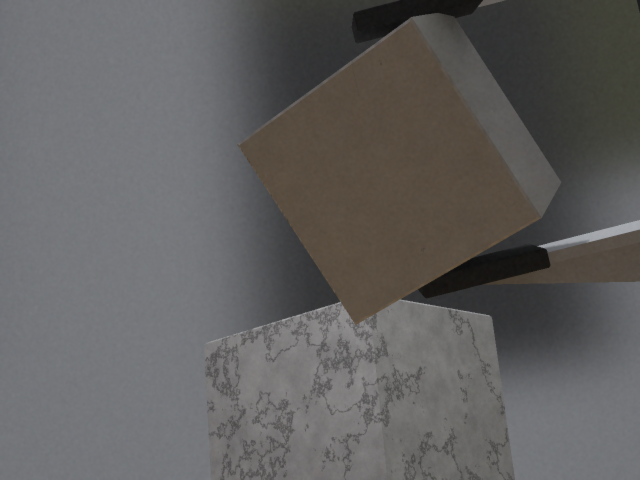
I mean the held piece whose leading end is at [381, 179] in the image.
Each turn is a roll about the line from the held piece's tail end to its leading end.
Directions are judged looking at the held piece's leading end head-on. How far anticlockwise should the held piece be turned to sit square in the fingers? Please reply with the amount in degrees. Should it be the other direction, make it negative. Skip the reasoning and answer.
-18
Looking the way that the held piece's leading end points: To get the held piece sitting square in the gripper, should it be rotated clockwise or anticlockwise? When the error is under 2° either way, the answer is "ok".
anticlockwise
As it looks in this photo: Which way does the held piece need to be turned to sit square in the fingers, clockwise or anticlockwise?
clockwise
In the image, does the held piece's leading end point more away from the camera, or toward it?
toward
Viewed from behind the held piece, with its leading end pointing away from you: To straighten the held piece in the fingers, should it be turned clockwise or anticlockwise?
anticlockwise
